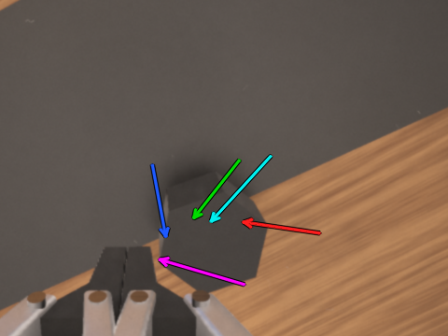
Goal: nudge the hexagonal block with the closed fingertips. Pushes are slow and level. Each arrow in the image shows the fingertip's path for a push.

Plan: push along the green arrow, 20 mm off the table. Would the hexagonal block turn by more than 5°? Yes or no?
Yes

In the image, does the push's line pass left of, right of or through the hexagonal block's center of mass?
Left of it

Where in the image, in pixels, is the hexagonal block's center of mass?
(209, 230)

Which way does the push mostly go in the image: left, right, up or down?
down

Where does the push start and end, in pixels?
From (239, 160) to (193, 217)
